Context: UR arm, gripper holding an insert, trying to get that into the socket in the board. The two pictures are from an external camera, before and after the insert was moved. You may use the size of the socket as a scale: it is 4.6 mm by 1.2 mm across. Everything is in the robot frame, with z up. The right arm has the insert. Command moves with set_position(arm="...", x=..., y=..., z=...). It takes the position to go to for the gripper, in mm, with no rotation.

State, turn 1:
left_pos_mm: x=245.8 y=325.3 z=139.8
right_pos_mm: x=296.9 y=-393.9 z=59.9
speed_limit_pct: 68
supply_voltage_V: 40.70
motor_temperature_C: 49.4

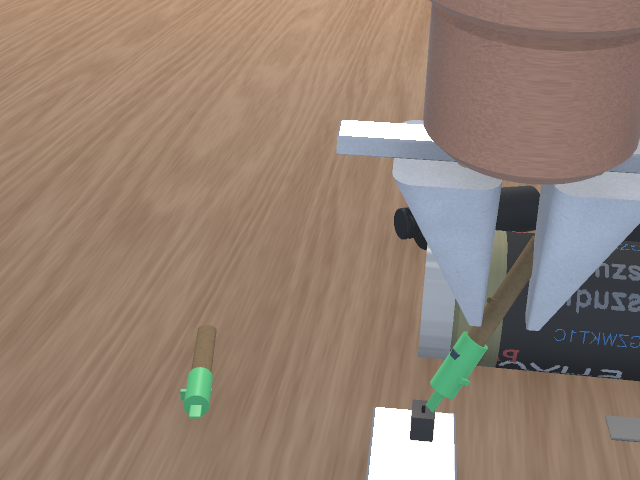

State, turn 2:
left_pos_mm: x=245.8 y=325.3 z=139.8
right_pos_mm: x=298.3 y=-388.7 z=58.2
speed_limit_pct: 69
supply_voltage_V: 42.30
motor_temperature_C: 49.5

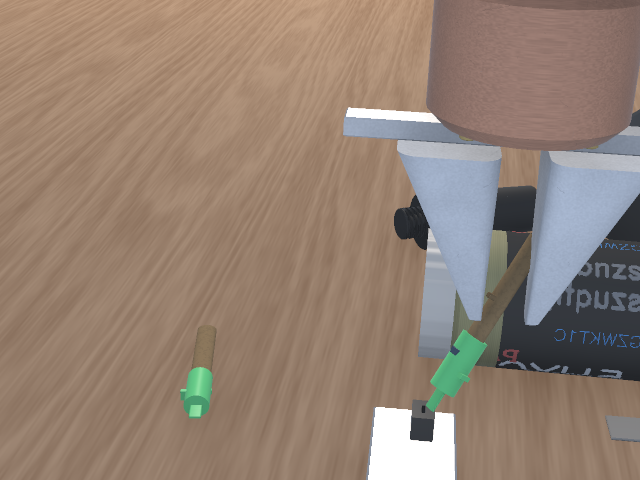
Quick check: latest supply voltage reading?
42.30 V

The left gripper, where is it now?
x=245.8 y=325.3 z=139.8
